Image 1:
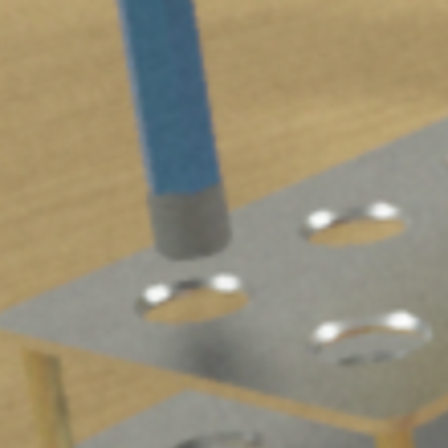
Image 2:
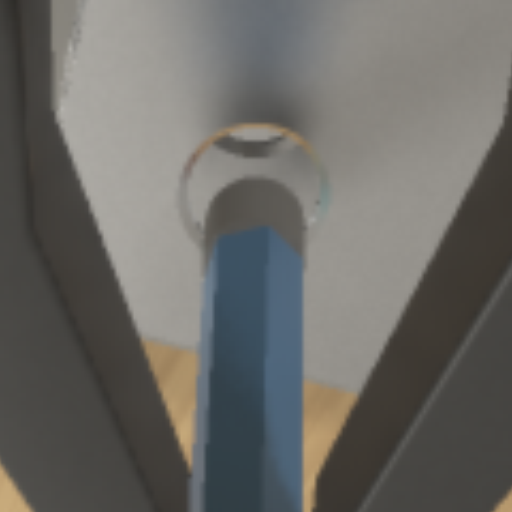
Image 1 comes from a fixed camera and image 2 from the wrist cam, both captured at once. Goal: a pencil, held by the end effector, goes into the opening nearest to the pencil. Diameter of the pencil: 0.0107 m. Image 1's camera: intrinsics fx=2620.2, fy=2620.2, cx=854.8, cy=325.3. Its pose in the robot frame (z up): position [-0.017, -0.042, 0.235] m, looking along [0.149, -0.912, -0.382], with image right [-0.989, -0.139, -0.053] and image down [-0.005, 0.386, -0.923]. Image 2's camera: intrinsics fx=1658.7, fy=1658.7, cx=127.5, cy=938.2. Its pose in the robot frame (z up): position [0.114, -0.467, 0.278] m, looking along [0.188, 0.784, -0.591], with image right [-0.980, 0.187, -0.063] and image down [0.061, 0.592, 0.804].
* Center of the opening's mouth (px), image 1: [194, 300]
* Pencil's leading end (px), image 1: [194, 249]
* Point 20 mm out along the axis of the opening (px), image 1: [173, 166]
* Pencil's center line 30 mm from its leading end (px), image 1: [162, 43]
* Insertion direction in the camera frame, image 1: [0.05, 0.92, 0.38]
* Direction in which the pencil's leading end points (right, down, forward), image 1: [0.05, 0.92, 0.38]
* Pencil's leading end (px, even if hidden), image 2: [254, 219]
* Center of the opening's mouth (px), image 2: [253, 198]
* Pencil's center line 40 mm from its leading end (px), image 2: [247, 452]
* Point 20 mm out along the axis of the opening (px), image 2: [249, 302]
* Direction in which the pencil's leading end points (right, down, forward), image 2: [0.06, -0.80, 0.59]
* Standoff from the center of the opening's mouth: 7 mm
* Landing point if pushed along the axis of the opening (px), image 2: [255, 184]
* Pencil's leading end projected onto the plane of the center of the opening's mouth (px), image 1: [202, 295]
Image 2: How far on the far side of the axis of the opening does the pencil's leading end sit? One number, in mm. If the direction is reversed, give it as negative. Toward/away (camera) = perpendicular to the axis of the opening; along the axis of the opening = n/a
-2
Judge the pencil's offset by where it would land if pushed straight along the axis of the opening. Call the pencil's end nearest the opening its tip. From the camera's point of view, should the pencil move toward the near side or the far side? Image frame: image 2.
Toward the far side.
